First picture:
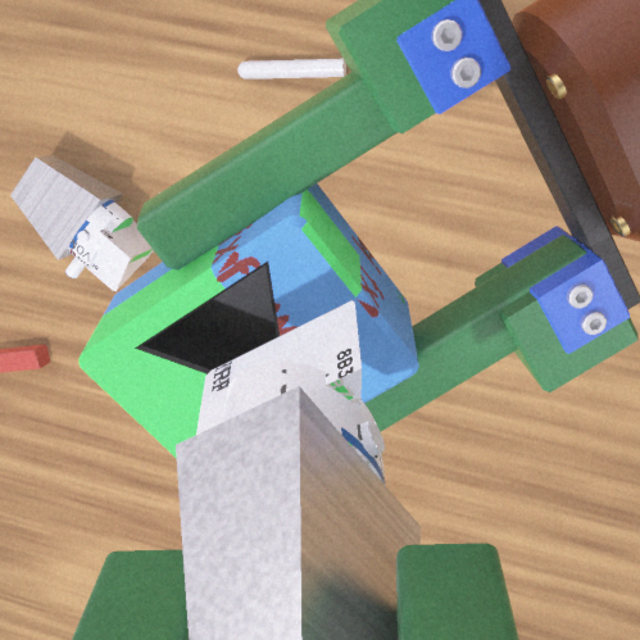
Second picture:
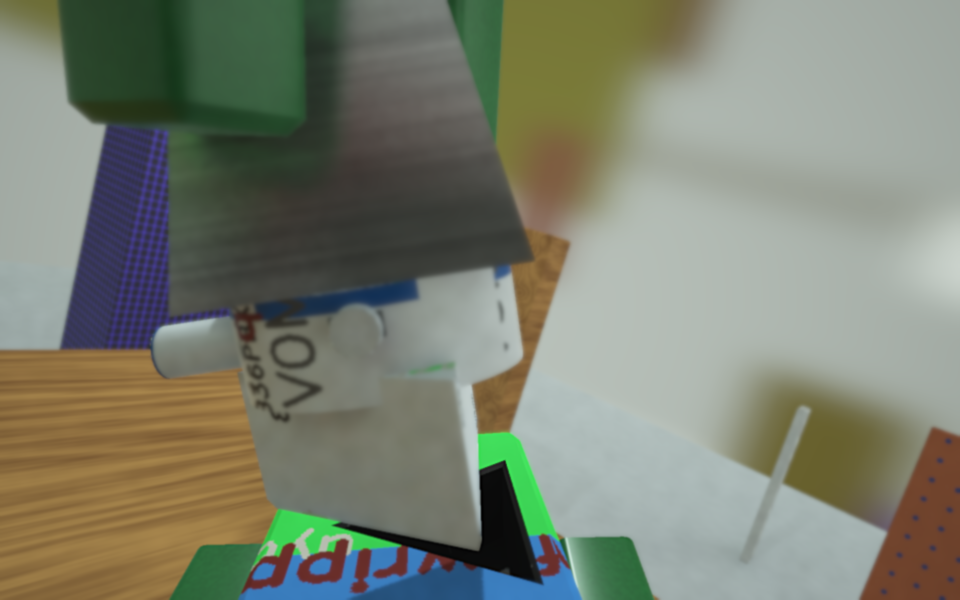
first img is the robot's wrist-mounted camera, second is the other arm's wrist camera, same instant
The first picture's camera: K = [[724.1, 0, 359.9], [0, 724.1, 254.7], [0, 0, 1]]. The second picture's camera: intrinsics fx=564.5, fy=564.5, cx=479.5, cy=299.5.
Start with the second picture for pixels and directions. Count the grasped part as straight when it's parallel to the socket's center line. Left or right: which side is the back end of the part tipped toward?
Left
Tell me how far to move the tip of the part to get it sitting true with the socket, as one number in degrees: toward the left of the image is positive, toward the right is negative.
7°
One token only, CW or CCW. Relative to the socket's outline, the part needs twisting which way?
CCW
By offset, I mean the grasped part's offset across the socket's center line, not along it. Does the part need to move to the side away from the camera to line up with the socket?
Yes
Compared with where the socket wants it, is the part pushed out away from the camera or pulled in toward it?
Pulled in
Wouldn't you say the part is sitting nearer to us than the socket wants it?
Yes
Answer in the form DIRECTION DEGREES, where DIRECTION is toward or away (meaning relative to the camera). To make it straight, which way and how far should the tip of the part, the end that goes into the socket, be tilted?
away 2
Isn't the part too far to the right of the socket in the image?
No
